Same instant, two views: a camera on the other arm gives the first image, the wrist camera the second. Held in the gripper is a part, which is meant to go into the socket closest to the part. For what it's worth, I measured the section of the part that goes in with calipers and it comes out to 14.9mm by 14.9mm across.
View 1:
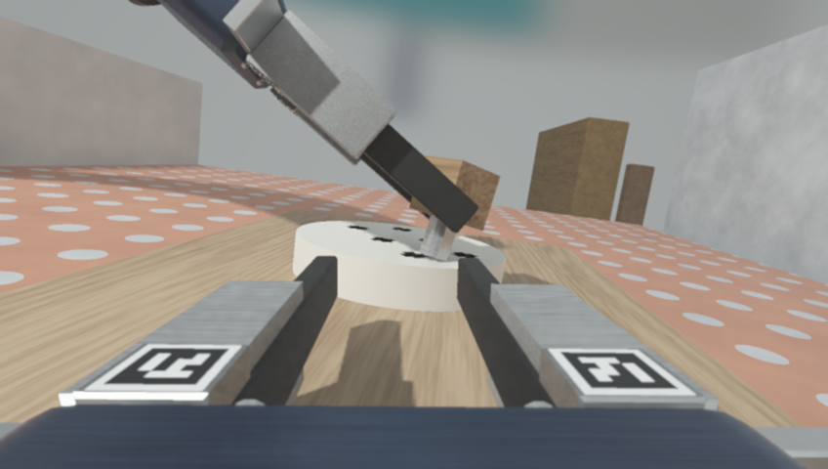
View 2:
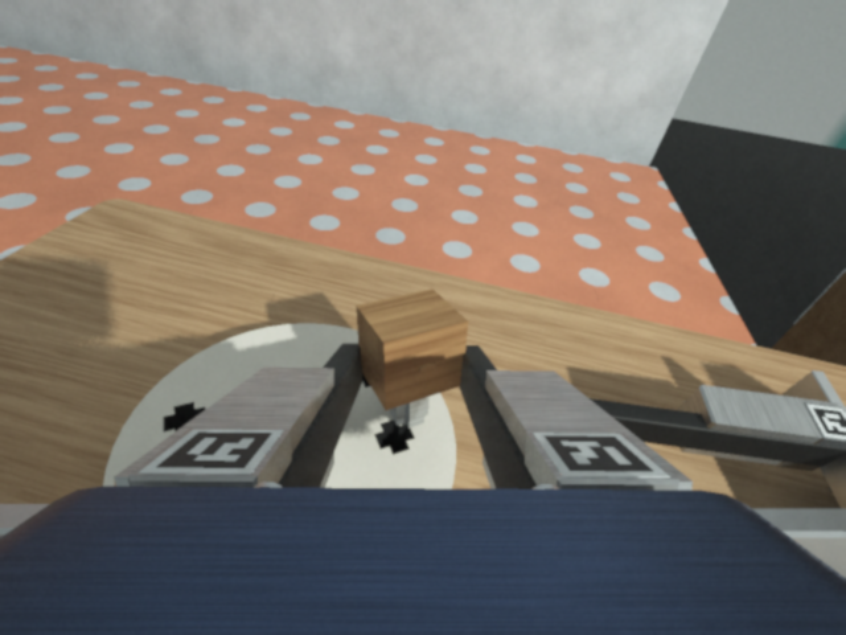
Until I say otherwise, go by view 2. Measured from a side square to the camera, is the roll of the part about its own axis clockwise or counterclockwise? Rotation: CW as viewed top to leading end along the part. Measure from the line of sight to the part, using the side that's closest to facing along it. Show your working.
Across its leading end, its midline runs from (394, 420) to (423, 410)
Square to the camera, that would run from (392, 414) to (425, 415)
So it's rolled about 26° counterclockwise
Final answer: counterclockwise
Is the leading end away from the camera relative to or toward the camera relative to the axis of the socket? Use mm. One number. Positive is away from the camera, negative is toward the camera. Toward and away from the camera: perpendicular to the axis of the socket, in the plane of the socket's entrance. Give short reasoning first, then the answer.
View 2: leading end at (409, 415), socket at (394, 436)
View 1: leading end at (433, 256), socket at (413, 255)
Let g be the gap along the axis, d the offset away from view 2's camera, and s the offset to the right in view 2
s ≈ 4.7 mm
In view 2 it looks 9.5 mm out along the axis: 0.54 g + 0.84 d - 0.02 s = 9.5
In view 1 it looks 0.7 mm out along the axis: 0.98 g + 0.01 d - 0.21 s = 0.7
Solving: g = 1.6 mm, d = 10.4 mm
Final answer: 10.4
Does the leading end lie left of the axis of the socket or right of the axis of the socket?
right
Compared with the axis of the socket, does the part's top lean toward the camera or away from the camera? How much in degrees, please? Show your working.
Leading end at (409, 415)
50 mm back along its center line: (410, 316)
If it were straight, that would be at (422, 332)
The difference has a component of 16.4 px away from the camera
At about 1.88 px/mm, that's 16.4 / 1.88 = 8.7 mm
Its top leans asin(8.7 / 50) = 10° that way, so its leading end points toward the camera
Final answer: away, 10°
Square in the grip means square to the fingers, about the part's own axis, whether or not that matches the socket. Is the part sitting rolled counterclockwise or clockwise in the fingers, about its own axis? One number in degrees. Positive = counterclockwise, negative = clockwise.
26
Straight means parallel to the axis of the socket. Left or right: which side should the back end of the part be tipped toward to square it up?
Right
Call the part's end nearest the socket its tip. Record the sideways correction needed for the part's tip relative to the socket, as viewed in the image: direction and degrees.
Left, 6°
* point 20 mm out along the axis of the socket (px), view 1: (418, 219)
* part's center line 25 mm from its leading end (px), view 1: (447, 212)
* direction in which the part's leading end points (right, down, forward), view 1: [-0.30, 0.95, 0.04]
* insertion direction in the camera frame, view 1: [-0.13, 0.98, 0.15]
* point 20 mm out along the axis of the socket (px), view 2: (398, 407)
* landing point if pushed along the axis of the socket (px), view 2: (408, 417)
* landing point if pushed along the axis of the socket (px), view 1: (433, 259)
